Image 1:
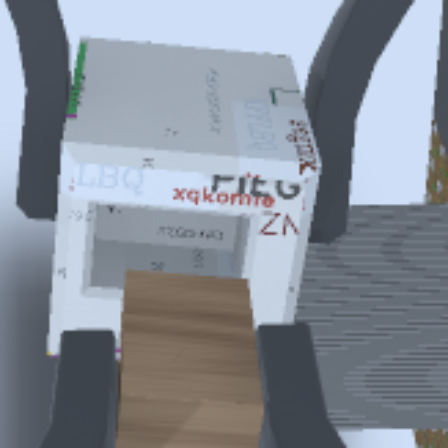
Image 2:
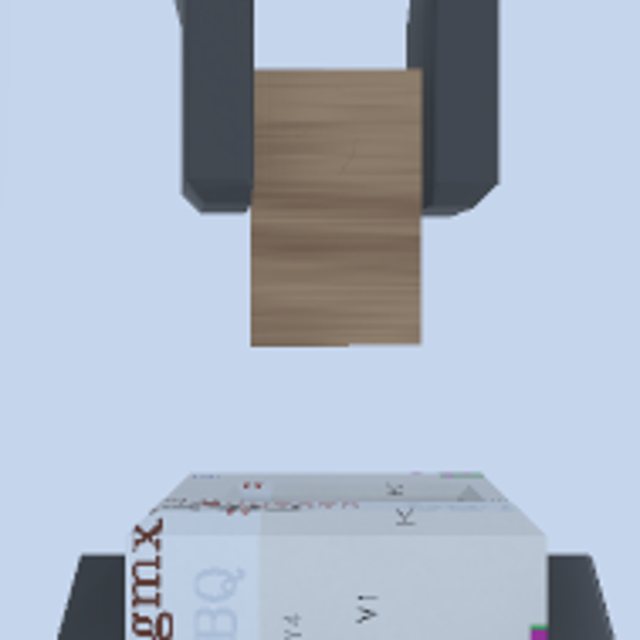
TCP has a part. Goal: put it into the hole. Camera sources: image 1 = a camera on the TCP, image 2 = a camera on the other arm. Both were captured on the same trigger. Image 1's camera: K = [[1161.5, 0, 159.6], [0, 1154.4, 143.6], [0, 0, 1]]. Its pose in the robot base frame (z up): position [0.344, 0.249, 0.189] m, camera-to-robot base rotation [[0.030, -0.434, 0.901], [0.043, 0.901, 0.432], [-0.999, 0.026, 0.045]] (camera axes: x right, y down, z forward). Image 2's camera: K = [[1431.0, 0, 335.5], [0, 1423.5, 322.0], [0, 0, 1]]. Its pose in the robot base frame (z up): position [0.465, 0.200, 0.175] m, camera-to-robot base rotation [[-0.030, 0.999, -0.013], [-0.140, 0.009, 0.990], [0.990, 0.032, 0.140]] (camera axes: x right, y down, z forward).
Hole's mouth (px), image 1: (169, 256)
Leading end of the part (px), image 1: (183, 299)
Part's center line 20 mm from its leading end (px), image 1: (188, 400)
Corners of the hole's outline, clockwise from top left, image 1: (96, 207), (251, 221), (239, 303), (89, 290)
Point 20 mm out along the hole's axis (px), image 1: (170, 342)
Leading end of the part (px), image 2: (336, 345)
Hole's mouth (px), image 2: (352, 492)
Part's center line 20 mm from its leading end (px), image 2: (335, 127)
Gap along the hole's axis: 13.6 mm
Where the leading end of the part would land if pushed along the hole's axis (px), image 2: (336, 495)
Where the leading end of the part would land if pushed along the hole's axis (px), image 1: (181, 243)

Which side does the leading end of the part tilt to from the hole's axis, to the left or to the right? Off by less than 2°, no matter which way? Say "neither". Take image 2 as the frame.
neither

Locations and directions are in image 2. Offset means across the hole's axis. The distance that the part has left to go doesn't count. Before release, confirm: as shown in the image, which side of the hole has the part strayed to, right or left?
Left

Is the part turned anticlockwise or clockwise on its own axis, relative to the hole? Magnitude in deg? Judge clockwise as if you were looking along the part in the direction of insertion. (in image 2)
0°

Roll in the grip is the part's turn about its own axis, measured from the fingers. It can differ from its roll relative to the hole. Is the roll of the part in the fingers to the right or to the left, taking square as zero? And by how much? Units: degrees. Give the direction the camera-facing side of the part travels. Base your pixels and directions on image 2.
Left, 8°

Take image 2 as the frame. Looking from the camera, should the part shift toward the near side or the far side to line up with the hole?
Far side

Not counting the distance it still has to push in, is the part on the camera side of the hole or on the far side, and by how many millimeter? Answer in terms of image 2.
On the camera side, 2.2 mm.

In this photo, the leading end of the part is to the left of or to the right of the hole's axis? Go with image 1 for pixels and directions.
Right

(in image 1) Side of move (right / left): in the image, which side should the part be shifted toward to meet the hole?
Left
